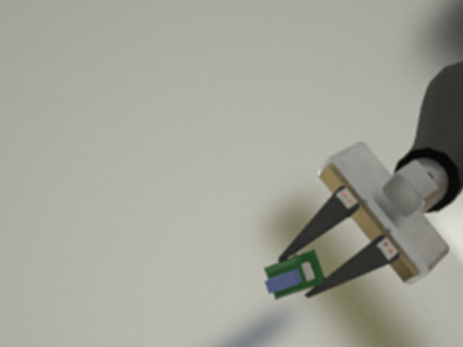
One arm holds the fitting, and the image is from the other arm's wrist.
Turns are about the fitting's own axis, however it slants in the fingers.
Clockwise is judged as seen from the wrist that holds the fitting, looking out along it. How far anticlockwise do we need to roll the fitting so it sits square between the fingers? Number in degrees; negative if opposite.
-18.8
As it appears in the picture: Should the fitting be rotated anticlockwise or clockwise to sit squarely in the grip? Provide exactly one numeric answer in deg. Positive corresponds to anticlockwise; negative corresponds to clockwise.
+18.8
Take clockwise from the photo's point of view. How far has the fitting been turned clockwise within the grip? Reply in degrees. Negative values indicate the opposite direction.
+18.8
